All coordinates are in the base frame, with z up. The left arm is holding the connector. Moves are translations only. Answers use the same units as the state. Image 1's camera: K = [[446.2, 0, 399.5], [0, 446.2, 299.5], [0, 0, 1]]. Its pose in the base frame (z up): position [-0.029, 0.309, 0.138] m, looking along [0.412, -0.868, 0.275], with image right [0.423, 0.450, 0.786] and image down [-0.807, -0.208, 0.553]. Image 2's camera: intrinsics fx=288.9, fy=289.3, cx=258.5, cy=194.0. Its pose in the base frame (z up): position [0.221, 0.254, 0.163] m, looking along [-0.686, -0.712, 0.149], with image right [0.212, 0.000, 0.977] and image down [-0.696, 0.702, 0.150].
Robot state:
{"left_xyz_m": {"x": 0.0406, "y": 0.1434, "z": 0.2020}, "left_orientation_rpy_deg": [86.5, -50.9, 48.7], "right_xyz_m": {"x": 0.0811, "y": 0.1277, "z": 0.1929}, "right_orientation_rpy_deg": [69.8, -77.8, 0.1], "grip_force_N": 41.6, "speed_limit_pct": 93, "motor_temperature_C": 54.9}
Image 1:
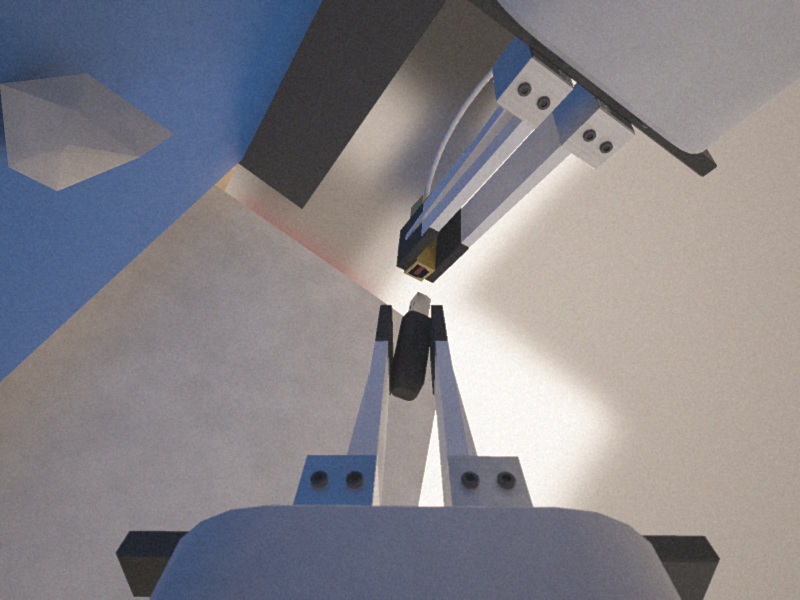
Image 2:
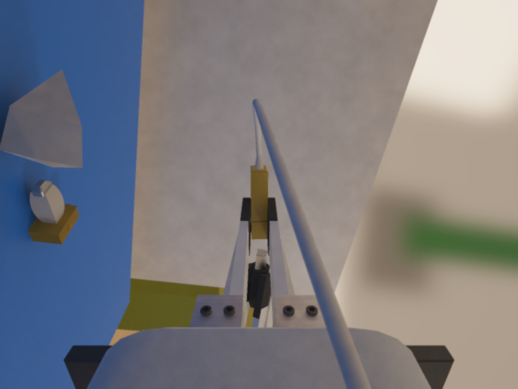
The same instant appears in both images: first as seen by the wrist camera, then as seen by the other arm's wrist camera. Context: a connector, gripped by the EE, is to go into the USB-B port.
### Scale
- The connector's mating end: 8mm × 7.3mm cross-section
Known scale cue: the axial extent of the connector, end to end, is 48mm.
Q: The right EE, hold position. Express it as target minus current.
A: {"x": 0.0000, "y": 0.0000, "z": 0.0000}
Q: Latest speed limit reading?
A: 93%
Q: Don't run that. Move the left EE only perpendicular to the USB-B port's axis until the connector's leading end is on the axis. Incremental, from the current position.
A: {"x": -0.0005, "y": 0.0001, "z": -0.0023}
